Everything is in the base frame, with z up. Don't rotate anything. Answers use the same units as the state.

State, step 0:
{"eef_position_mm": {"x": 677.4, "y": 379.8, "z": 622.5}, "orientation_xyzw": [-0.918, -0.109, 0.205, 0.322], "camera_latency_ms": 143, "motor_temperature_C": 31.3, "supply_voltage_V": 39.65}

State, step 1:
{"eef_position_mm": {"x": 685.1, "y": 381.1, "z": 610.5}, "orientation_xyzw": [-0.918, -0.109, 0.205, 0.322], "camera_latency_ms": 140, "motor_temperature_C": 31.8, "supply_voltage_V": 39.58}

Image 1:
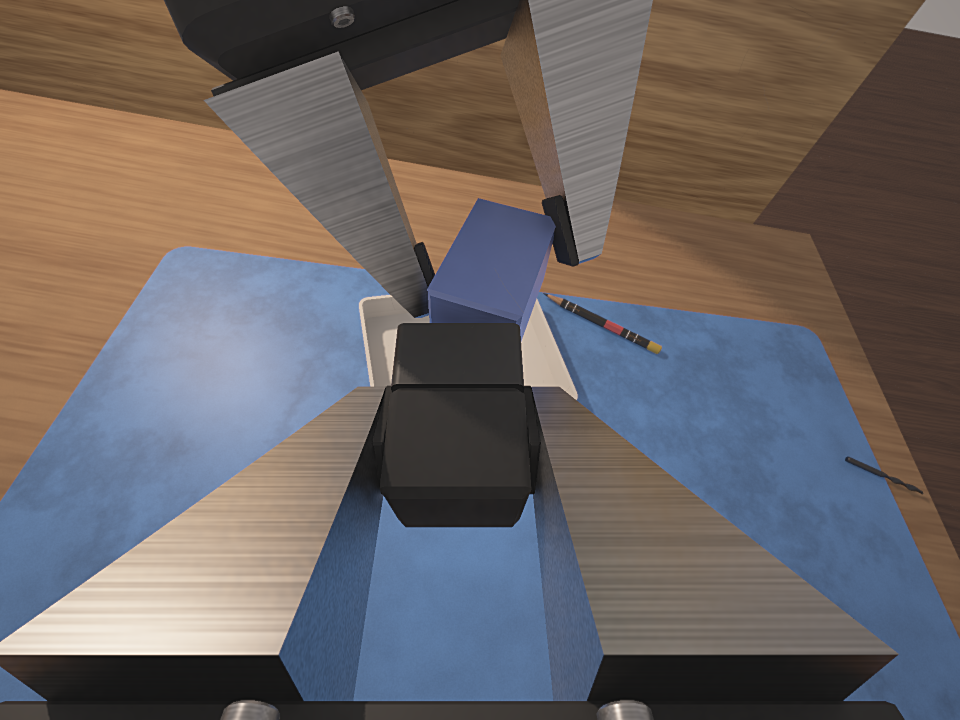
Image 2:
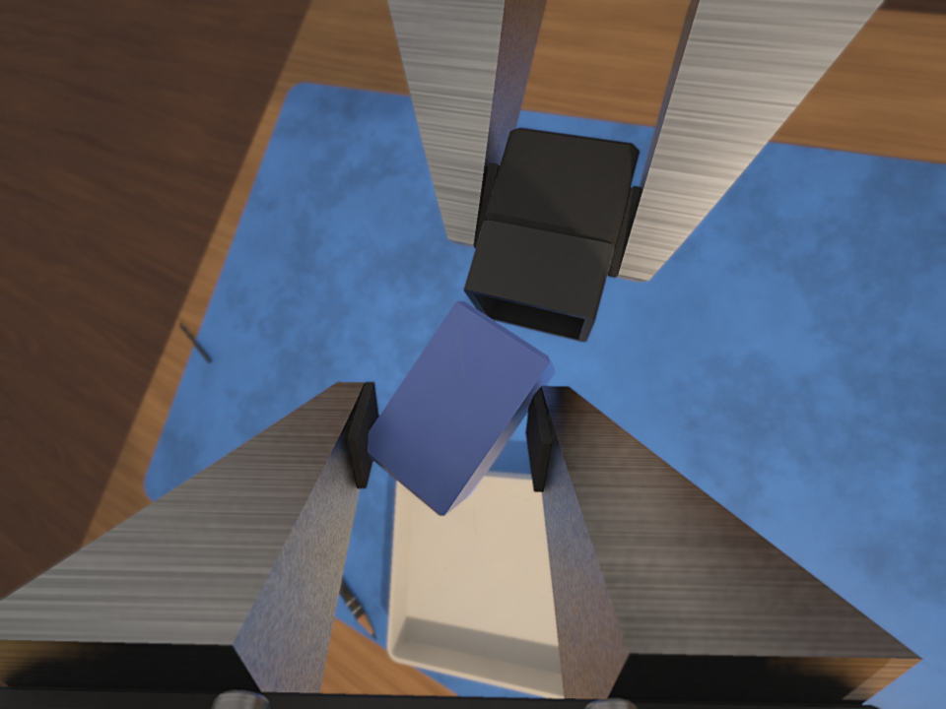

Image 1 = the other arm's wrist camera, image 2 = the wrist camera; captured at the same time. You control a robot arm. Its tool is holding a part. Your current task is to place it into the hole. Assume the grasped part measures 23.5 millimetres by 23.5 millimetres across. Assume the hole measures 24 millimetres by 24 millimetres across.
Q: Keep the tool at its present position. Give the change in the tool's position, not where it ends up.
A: {"x": 0.0, "y": 0.0, "z": 0.0}
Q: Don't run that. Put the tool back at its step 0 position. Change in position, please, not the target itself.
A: {"x": -7.7, "y": -1.3, "z": 12.0}
